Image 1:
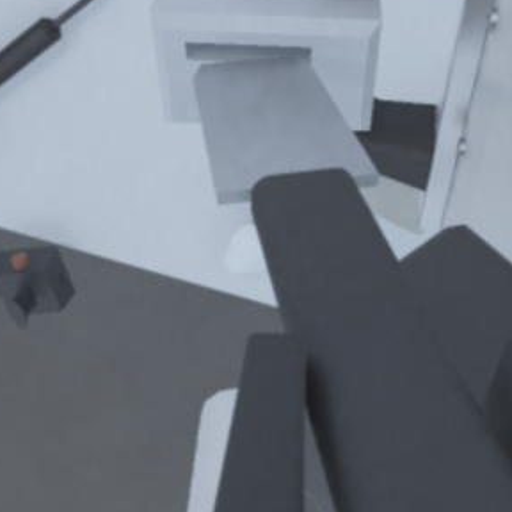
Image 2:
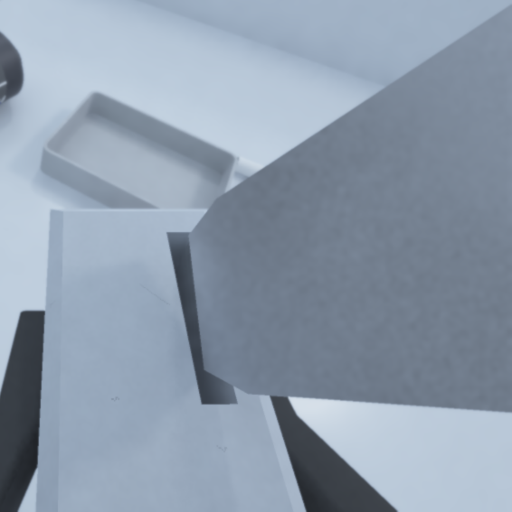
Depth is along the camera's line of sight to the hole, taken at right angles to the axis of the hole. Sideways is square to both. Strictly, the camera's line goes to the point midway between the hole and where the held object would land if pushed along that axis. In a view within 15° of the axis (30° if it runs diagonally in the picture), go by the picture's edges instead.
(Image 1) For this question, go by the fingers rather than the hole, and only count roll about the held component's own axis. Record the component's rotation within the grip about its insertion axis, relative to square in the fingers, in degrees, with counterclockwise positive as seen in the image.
+1.6°

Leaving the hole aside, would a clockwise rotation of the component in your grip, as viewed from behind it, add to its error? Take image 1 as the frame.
No

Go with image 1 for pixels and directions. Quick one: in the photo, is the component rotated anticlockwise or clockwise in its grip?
It's rotated anticlockwise in its grip.

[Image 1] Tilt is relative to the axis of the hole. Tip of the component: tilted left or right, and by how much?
Left by 11.5°

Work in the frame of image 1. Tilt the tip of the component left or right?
Right

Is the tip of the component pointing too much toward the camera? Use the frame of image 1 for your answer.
No
